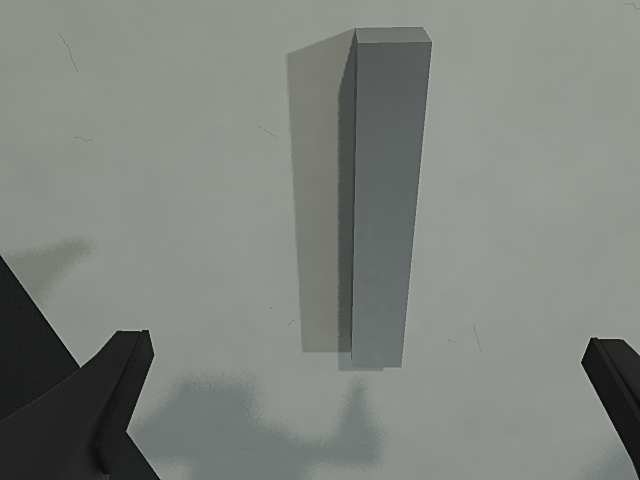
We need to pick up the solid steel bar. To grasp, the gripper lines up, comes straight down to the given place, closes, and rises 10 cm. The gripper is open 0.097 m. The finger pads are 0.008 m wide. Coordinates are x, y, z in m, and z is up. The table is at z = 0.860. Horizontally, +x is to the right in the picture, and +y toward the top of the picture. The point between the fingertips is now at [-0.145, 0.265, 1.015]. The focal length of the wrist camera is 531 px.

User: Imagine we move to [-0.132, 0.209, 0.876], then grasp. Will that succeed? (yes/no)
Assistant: yes

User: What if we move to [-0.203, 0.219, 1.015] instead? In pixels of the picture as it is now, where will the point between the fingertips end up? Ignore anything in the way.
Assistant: [147, 465]

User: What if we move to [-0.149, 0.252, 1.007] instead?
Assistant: [346, 357]

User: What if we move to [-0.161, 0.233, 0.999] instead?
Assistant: [299, 386]

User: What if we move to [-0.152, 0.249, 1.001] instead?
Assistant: [335, 350]
